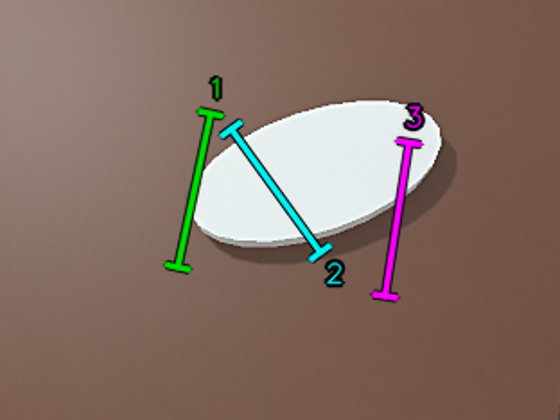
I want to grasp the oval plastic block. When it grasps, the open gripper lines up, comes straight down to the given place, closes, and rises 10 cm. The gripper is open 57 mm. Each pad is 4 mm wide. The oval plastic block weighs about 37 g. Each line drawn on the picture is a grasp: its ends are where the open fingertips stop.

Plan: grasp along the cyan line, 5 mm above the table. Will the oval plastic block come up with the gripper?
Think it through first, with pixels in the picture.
Open fingertips: [231, 129] and [320, 252]
Way in: clear.
The fingers overlap it by 8 mm from their tips.
Width at the pads: 43 mm
Once gripped, the pads press on it about 10° from head-on.
Weight: about 37 g
Center of mass: [316, 174], 16 mm horizontally from the middle of where it's gripped
The pads can hold that.
Answer: Yes
